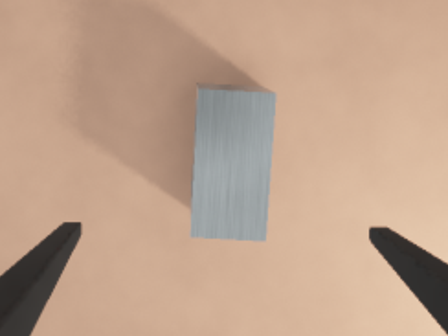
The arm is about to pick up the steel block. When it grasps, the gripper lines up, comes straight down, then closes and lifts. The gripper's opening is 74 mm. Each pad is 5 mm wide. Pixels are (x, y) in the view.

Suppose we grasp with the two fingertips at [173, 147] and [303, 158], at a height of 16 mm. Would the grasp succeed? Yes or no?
Yes
